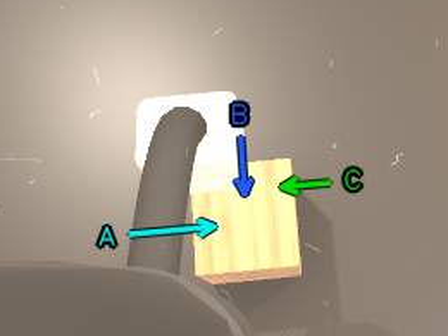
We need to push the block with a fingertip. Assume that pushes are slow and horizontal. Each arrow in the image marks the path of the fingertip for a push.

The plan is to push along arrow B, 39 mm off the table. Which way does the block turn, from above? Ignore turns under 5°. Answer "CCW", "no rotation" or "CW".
no rotation

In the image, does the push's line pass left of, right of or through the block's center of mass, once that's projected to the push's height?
Through it

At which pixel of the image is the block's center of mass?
(249, 224)

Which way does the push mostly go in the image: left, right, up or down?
down

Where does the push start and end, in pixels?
From (240, 137) to (244, 194)
